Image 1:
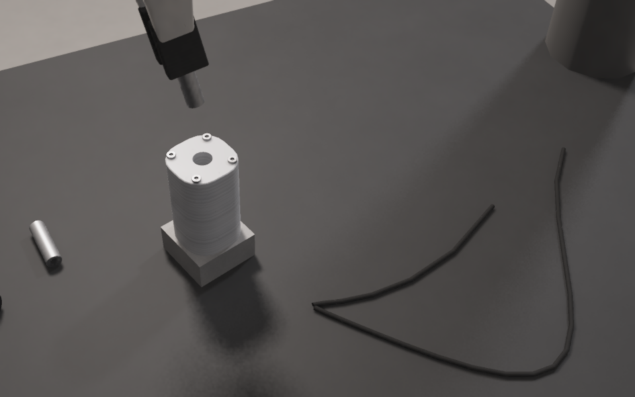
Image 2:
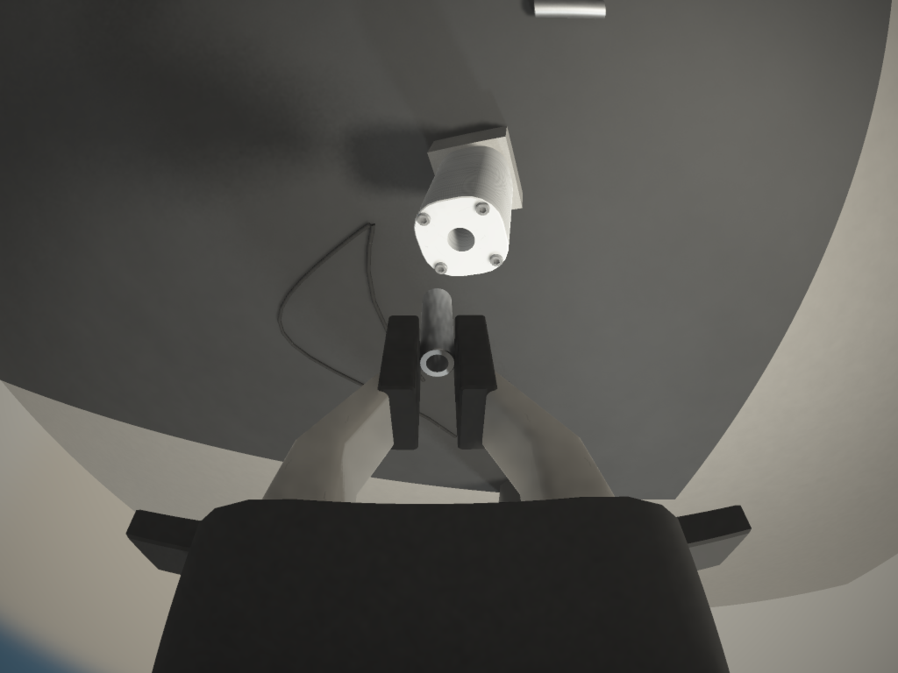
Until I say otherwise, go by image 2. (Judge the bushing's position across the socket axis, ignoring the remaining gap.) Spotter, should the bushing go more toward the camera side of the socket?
No

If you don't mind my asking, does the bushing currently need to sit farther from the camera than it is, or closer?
farther

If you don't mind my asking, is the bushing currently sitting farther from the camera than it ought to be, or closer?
closer

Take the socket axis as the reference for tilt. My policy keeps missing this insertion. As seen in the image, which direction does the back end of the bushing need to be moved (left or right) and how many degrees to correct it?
Left, 8 degrees

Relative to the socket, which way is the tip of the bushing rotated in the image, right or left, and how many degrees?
Left, 8 degrees

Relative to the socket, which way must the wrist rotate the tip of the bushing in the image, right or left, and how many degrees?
Right, 8 degrees

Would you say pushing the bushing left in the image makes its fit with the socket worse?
Yes

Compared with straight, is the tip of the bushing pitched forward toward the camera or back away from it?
The tip is pitched back away from the camera.

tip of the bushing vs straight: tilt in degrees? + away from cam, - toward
+12°

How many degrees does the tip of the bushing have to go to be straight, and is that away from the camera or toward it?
12°, toward the camera
